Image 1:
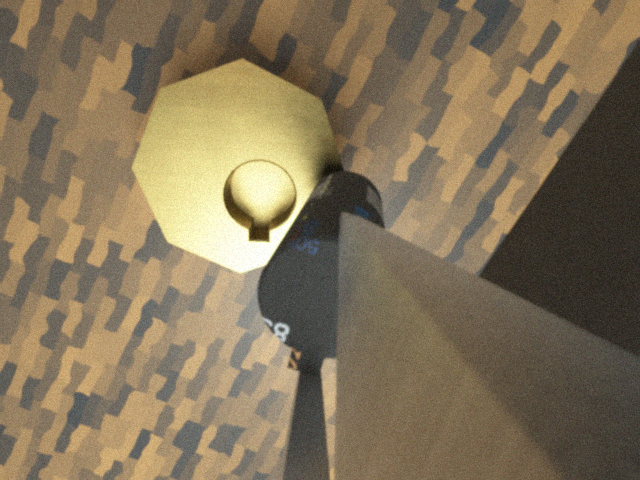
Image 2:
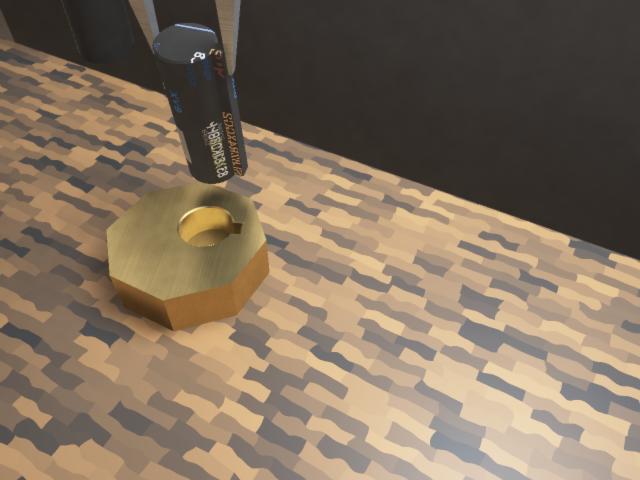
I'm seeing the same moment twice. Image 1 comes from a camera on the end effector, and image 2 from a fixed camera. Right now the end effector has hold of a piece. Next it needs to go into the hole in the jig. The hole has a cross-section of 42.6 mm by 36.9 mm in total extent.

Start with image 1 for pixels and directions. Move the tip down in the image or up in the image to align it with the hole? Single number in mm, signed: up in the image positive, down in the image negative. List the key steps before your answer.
Tip at x=345, y=207, hole at x=260, y=196
Gap along the axis ≈ 17.3 mm
Pushed straight in, it lands at x=341, y=199
Its miss has a component of 3.7 px down in the image
Scale that way ≈ 1.86 px/mm
Offset = 3.7 / 1.86 = 2.0 mm
Answer: 2.0
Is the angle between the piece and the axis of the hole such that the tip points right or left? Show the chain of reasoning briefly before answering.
Tip at x=345, y=207
50 mm back along its center line: x=338, y=238
If it were straight, that would be at x=359, y=238
The difference has a component of 20.7 px left
At about 2.61 px/mm, that's 20.7 / 2.61 = 7.9 mm
Its rear end leans asin(7.9 / 50) = 9° that way, so its tip points right
Answer: Right
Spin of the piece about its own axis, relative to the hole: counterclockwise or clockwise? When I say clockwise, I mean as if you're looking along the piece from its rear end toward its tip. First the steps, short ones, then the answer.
Across its tip, its midline runs from x=312, y=198 to x=378, y=216
Matched to the hole, that would run from x=311, y=204 to x=379, y=210
So it's rolled about 11° clockwise
Answer: Clockwise
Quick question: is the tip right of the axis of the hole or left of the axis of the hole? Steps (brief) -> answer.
Tip at x=345, y=207, hole at x=260, y=196
Gap along the axis ≈ 17.3 mm
Pushed straight in, it lands at x=341, y=199
Its miss has a component of 81.6 px right
Scale that way ≈ 1.9 px/mm
Offset = 81.6 / 1.9 = 42.9 mm
Answer: Right
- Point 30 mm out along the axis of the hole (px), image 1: x=254, y=210
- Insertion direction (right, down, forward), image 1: [-0.05, -0.31, 0.95]
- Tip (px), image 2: x=214, y=165
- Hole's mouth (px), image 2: x=205, y=225
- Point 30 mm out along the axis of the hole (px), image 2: x=198, y=192
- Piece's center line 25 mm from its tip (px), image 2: x=208, y=140
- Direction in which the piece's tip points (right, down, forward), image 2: [0.00, 0.55, 0.83]
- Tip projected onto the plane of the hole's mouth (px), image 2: x=218, y=183
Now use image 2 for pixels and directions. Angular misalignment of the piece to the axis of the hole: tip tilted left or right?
Right
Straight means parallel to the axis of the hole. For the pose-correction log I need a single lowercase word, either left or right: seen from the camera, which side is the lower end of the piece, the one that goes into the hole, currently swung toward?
right
